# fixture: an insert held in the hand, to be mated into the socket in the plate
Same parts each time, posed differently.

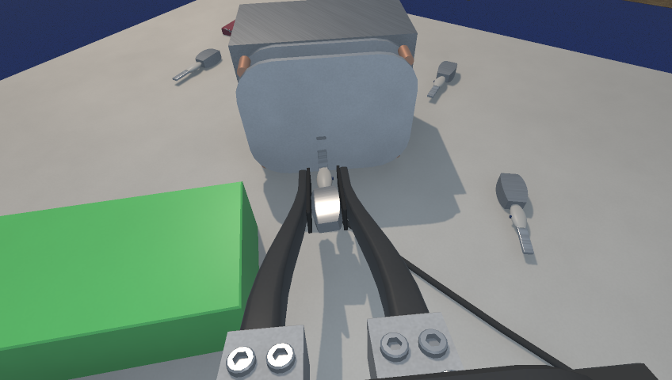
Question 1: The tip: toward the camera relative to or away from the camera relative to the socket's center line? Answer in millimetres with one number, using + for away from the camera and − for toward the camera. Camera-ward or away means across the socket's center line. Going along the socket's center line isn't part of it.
-2
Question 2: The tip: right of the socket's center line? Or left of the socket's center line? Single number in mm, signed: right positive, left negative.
0
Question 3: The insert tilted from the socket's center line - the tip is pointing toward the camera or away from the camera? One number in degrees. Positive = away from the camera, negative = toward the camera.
+1
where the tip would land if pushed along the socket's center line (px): (320, 135)

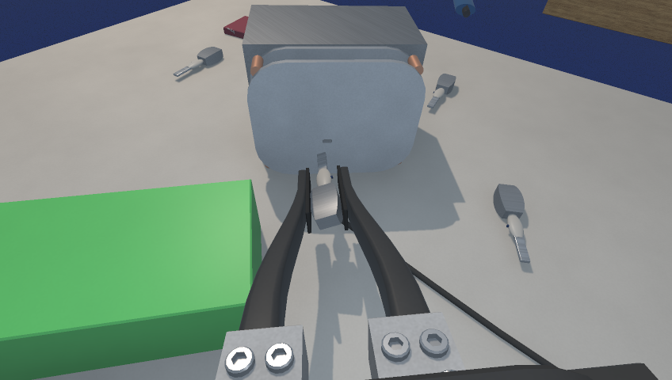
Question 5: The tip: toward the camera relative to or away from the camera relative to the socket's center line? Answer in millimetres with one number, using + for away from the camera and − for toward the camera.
-2
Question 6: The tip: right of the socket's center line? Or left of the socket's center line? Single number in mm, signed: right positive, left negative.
-3
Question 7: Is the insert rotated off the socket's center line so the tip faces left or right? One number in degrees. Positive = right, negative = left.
-1
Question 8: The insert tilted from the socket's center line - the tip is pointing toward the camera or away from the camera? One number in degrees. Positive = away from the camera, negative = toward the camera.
+7
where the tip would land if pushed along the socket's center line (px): (320, 138)

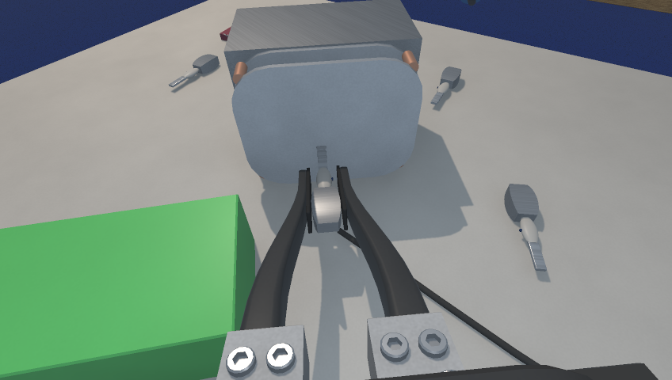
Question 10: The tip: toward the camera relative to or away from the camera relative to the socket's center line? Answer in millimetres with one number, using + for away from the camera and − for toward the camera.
0
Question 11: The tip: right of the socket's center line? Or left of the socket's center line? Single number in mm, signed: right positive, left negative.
0
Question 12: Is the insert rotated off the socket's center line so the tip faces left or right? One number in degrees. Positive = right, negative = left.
0
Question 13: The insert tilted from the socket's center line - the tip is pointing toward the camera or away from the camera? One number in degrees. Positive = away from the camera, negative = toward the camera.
0
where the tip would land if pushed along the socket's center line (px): (321, 147)

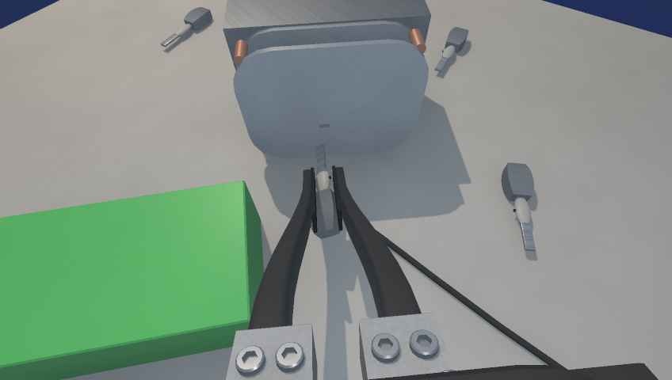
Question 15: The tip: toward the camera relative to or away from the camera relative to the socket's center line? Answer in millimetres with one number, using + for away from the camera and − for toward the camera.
+3
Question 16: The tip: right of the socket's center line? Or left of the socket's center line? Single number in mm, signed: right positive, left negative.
-3
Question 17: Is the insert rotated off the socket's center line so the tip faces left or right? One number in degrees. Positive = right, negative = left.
0
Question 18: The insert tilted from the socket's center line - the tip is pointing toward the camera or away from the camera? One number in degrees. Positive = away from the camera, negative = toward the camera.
0
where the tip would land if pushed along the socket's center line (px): (318, 130)

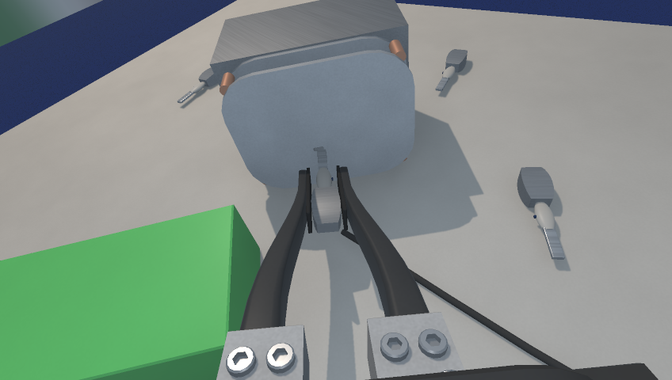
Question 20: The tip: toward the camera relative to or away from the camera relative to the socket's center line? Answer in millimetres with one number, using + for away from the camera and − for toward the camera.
+1
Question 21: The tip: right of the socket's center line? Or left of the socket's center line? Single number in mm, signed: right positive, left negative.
+1
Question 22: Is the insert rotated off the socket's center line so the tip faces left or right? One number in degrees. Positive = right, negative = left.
0
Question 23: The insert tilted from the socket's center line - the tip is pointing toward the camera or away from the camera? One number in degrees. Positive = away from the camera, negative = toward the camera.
0
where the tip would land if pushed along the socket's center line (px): (321, 150)

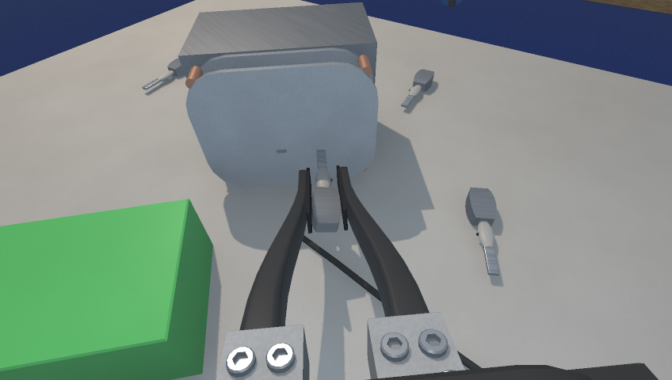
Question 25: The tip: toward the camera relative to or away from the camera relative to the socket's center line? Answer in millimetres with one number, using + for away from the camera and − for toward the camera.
-2
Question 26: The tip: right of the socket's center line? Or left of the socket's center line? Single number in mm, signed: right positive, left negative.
+19
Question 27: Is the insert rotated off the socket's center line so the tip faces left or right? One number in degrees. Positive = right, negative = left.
0
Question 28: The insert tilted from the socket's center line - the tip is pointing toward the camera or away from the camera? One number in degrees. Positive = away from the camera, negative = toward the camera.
0
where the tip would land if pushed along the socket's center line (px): (320, 147)

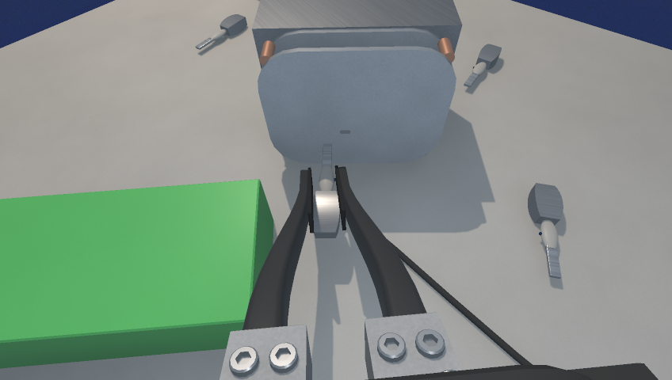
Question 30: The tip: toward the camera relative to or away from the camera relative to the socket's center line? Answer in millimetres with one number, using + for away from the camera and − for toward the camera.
+2
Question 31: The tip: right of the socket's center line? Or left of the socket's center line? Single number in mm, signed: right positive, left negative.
-8
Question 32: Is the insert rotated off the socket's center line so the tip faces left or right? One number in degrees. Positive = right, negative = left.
-1
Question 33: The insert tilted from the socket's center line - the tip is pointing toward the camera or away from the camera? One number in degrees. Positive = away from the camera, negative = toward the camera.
-6
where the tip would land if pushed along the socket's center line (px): (327, 134)

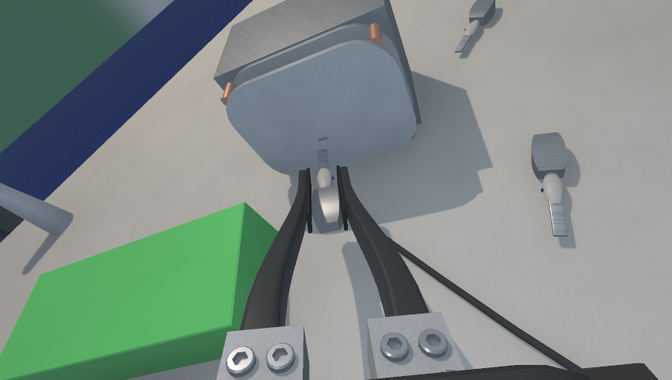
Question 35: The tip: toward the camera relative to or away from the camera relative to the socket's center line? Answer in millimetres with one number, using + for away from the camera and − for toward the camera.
-2
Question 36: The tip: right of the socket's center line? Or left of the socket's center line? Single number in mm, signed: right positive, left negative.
0
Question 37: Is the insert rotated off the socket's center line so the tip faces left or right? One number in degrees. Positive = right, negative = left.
-5
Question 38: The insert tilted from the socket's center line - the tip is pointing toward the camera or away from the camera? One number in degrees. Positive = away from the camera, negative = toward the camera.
+6
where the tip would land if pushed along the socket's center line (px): (322, 135)
